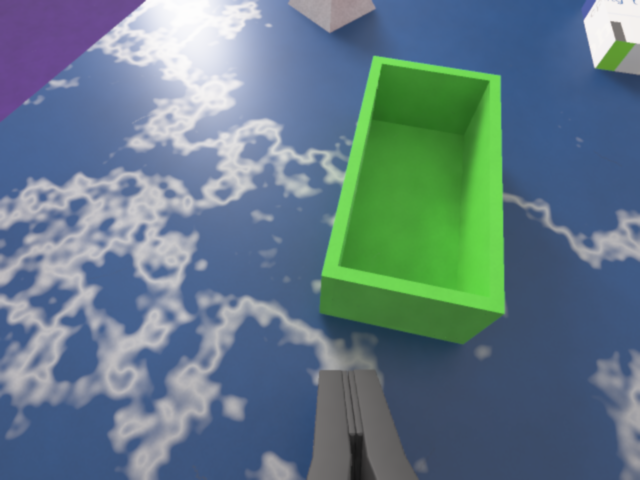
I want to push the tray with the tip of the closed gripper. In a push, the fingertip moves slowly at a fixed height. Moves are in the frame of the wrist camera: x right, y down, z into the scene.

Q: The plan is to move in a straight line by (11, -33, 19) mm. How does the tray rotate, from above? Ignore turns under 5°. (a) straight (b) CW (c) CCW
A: a
